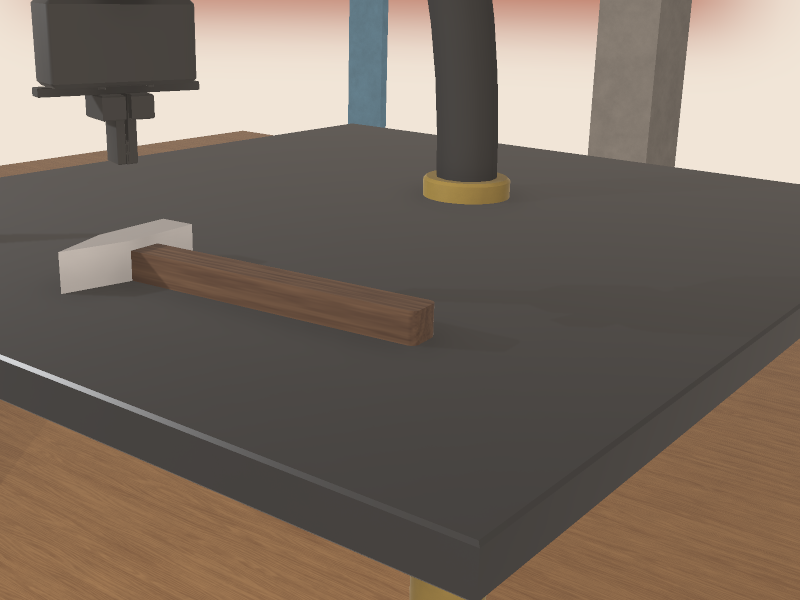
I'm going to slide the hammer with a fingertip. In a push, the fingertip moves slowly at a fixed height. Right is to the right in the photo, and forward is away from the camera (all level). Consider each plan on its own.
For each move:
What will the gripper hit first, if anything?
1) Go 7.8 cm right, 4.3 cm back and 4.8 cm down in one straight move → Nothing
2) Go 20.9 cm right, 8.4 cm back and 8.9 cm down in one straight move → The hammer
